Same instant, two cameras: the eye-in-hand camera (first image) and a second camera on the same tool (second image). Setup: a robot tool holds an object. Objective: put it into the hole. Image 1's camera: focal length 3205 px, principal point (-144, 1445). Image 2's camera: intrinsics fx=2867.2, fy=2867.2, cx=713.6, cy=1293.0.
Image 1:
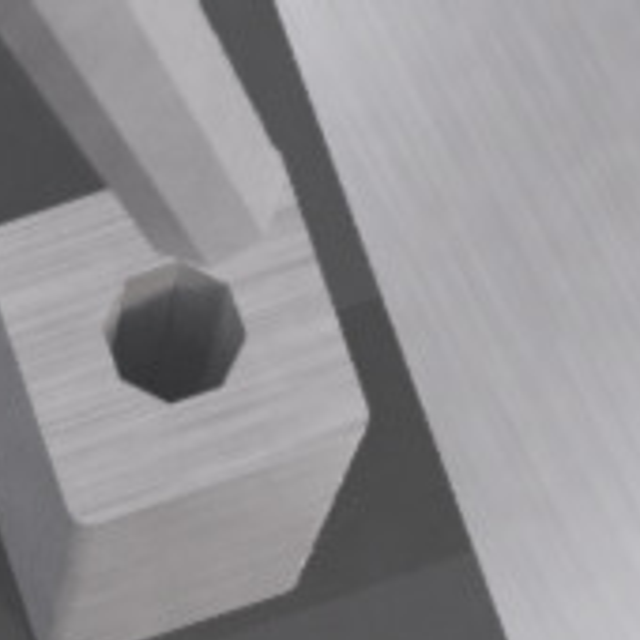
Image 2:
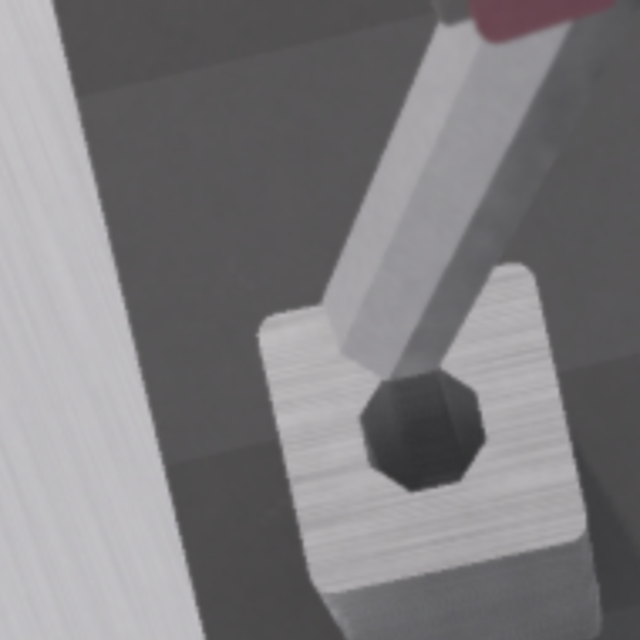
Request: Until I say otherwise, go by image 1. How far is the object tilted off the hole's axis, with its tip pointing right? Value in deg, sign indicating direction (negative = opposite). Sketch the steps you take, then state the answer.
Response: Tip at (208, 190)
20 mm back along its center line: (131, 64)
If it were straight, that would be at (253, 10)
The difference has a component of 105.8 px left
At about 21.69 px/mm, that's 105.8 / 21.69 = 4.9 mm
Its upper end leans asin(4.9 / 20) = 14° that way, so its tip points right
Answer: 14
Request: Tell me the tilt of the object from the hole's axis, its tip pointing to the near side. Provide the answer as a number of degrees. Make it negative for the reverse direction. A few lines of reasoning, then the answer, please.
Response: Tip at (208, 190)
20 mm back along its center line: (131, 64)
If it were straight, that would be at (253, 10)
The difference has a component of 71.7 px to the near side
At about 21.51 px/mm, that's 71.7 / 21.51 = 3.3 mm
Its upper end leans asin(3.3 / 20) = 9° that way, so its tip points to the far side
Answer: -9
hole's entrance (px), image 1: (174, 332)
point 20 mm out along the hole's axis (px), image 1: (209, 192)
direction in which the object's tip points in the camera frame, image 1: [0.28, -0.08, 0.96]
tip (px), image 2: (391, 315)
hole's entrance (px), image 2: (422, 428)
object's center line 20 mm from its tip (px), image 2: (462, 169)
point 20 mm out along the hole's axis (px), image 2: (389, 333)
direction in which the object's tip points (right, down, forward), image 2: [-0.29, 0.05, 0.96]
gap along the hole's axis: 21.7 mm
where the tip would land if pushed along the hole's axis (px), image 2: (426, 420)
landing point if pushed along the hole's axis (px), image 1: (171, 341)
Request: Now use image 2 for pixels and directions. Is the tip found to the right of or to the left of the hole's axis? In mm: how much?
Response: 0.4 mm right
